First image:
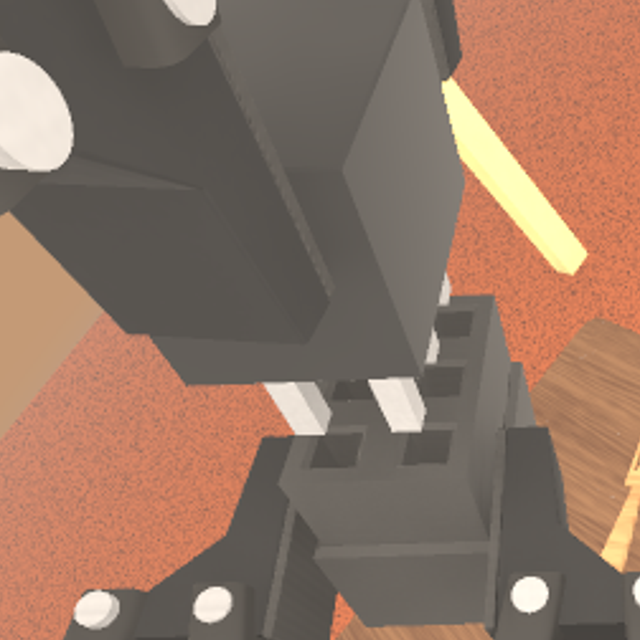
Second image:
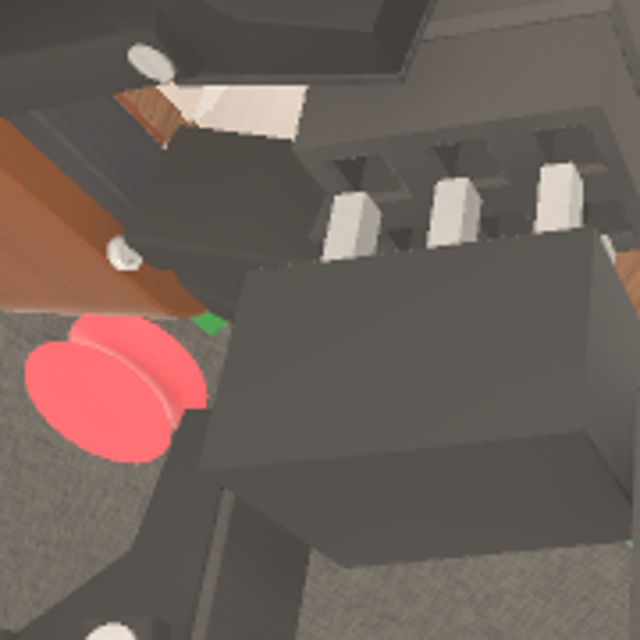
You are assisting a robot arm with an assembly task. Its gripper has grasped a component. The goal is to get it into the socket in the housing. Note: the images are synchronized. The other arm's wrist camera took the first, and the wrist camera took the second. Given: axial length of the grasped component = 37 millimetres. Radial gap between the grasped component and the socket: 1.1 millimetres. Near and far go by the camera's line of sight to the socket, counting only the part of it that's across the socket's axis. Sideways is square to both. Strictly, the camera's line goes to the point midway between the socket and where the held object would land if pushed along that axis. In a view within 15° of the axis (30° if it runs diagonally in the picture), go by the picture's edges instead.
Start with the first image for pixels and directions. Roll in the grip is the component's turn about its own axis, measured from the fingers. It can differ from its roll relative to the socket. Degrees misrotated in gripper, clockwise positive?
-7°

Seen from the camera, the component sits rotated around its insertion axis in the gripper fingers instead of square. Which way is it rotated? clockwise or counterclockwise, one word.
counterclockwise

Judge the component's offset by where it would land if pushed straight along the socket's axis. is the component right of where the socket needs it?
no

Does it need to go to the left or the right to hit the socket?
right
